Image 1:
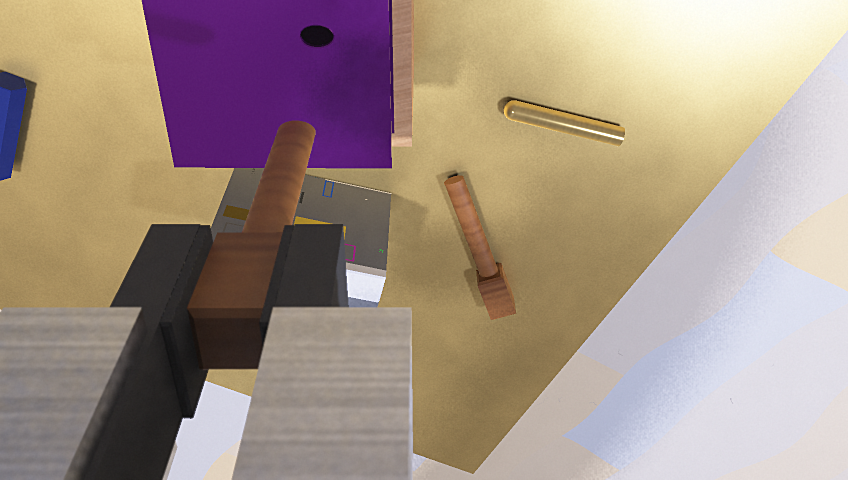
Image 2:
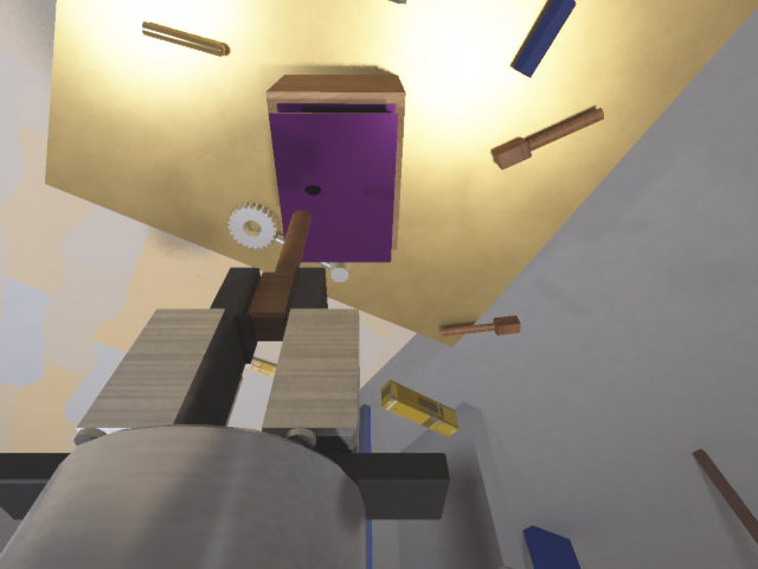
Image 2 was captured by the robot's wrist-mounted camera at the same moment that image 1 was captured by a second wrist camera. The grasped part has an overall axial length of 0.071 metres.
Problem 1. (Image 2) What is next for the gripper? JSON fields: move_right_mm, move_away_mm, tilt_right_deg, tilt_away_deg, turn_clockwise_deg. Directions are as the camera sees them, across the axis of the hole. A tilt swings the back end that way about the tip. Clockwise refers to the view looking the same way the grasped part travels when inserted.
{"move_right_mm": 1.8, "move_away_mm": 5.5, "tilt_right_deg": 0, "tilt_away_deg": -2, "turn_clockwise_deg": 0}
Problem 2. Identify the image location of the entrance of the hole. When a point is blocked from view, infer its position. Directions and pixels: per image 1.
[316, 36]
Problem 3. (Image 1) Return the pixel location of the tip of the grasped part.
[296, 131]
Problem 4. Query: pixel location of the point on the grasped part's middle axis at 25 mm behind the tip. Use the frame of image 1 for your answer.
[279, 188]
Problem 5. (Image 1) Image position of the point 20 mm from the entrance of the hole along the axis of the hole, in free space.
[307, 67]
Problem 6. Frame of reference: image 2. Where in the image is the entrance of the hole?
[313, 190]
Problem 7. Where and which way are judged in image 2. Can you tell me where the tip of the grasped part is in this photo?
[302, 215]
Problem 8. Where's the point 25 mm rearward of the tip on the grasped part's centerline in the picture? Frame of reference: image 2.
[293, 246]
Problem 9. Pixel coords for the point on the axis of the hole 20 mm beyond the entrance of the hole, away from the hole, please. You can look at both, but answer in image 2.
[308, 206]
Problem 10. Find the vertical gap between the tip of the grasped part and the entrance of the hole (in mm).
42.0 mm
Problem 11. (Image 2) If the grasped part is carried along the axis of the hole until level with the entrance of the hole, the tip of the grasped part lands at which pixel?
[312, 179]
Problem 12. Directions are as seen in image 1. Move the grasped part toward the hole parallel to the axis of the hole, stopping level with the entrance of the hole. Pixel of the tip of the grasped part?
[317, 58]
